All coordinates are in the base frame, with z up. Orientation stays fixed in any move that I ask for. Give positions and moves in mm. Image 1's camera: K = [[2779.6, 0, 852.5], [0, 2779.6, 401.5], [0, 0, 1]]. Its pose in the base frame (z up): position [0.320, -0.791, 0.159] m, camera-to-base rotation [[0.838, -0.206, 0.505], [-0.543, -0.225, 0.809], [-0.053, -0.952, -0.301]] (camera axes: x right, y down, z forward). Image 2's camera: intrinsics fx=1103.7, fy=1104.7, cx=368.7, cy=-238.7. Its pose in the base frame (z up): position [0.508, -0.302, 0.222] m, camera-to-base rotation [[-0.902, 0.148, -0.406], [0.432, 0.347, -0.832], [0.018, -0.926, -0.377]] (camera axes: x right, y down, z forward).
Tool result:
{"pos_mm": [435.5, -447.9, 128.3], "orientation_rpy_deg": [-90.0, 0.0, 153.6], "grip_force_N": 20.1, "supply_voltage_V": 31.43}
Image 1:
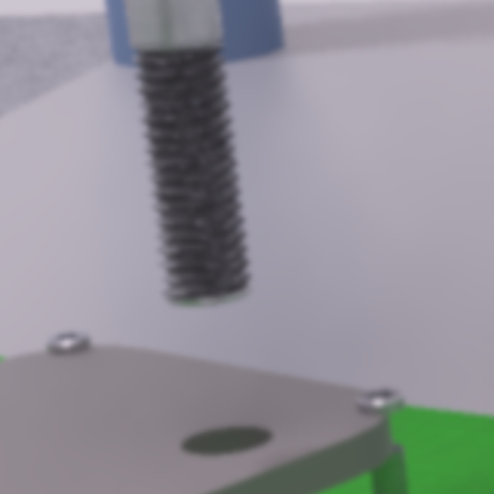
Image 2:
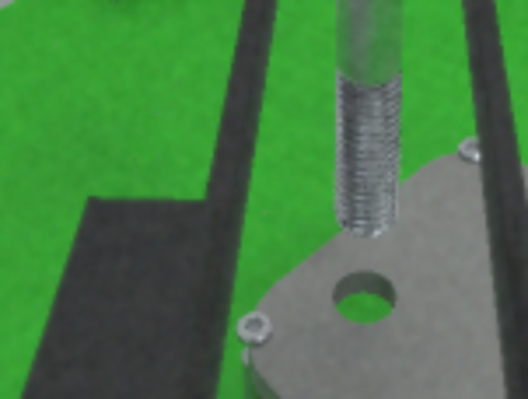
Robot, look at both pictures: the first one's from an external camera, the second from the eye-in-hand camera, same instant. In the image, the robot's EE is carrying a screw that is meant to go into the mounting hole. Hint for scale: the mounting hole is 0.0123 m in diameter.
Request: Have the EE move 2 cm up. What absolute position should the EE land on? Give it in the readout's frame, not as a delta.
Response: [435.5, -447.9, 148.3]
